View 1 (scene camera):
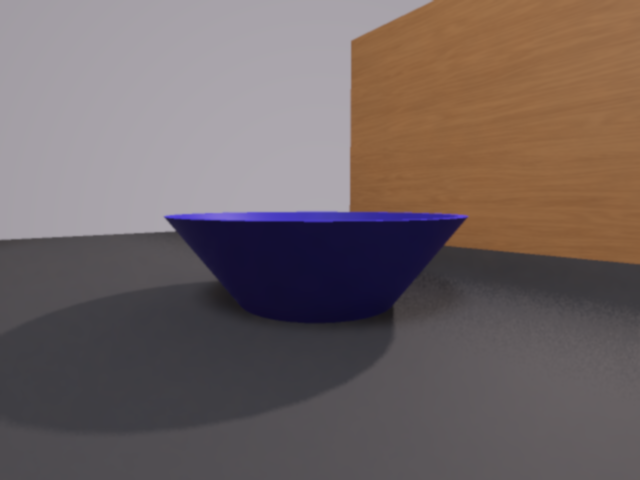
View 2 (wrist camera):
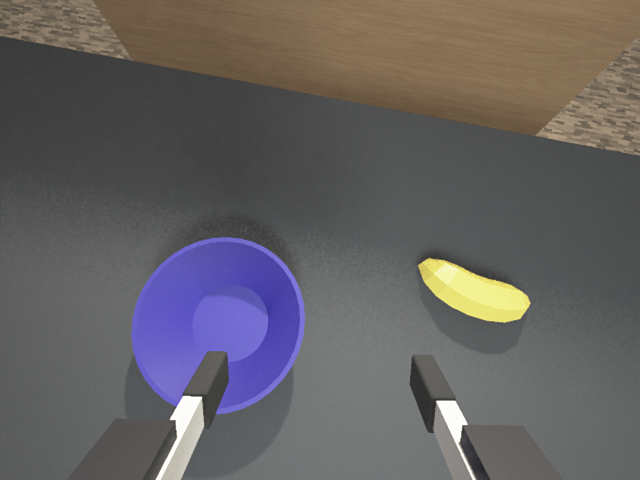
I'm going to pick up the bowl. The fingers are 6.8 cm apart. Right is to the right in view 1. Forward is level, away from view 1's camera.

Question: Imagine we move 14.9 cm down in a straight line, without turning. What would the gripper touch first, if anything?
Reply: The bowl
